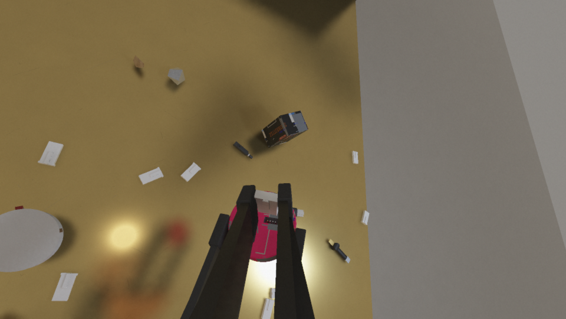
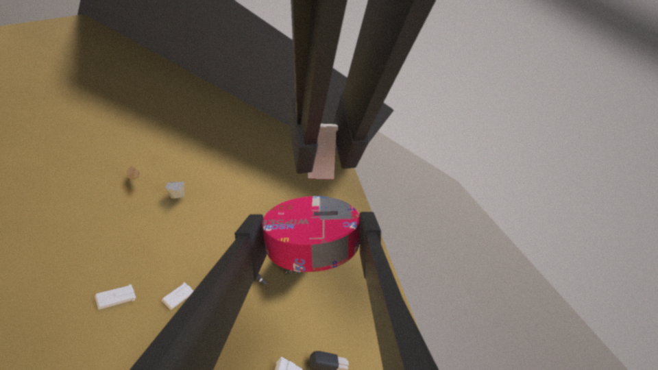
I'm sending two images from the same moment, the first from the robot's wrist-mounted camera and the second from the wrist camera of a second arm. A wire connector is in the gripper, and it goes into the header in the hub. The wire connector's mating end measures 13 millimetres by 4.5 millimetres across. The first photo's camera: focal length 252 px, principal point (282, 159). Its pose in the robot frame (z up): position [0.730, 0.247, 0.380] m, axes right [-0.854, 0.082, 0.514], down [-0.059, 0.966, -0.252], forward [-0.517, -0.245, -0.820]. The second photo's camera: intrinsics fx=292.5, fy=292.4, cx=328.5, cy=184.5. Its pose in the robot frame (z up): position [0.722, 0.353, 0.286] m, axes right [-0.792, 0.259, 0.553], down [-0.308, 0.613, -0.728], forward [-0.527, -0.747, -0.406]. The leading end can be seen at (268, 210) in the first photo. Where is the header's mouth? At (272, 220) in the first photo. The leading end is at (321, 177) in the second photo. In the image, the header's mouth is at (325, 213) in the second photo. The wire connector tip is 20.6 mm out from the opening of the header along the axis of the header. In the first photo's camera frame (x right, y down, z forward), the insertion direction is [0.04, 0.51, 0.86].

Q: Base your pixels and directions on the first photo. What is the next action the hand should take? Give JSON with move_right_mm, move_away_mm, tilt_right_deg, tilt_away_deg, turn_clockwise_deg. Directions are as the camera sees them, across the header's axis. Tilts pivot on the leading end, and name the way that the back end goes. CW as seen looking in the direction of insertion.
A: {"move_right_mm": 1.3, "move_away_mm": -1.1, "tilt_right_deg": -3, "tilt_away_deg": 2, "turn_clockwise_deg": -2}
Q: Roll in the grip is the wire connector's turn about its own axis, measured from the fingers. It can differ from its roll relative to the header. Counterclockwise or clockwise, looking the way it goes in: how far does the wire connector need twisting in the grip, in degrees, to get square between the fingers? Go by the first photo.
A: counterclockwise, 13.8 degrees
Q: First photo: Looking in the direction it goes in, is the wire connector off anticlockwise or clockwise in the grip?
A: clockwise
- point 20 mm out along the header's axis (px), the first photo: (270, 211)
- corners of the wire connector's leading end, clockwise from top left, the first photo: (259, 205), (278, 209), (276, 215), (258, 211)
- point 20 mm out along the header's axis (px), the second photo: (324, 178)
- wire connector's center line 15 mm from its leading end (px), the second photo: (321, 149)
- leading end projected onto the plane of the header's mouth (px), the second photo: (322, 213)
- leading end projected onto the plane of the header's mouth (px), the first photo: (270, 220)
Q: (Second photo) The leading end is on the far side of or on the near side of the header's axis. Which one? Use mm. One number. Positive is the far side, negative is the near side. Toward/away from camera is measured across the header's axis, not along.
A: 0
